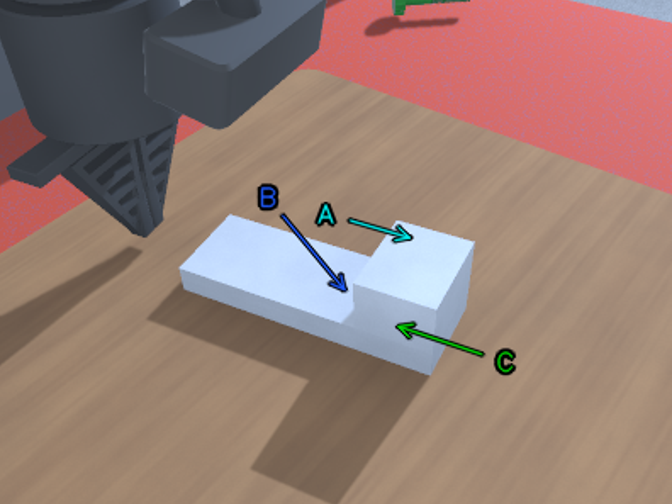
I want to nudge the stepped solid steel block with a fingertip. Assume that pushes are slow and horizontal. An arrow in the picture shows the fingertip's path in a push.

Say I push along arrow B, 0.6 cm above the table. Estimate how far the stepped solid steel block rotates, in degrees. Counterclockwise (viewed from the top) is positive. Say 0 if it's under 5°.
24
